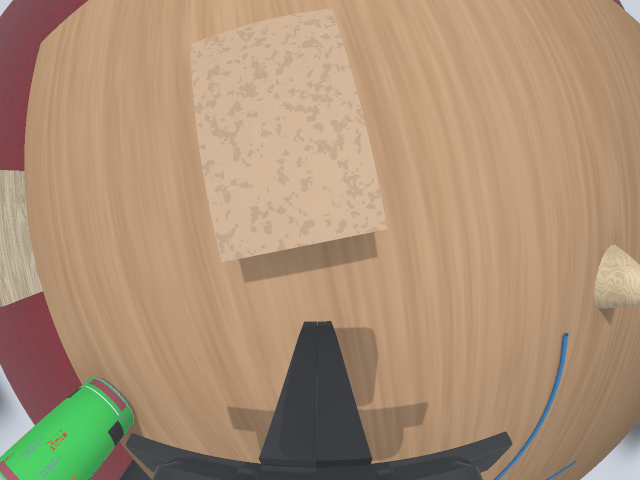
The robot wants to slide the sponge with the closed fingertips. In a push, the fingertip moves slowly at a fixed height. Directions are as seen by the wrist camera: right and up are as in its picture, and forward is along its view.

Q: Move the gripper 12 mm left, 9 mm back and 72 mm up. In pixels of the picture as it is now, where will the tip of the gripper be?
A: [291, 182]

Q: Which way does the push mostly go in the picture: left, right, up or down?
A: up

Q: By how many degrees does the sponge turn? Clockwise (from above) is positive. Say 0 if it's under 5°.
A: 0

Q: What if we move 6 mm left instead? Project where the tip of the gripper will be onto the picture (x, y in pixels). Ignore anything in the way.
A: [306, 331]

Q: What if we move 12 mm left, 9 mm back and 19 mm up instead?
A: [290, 299]
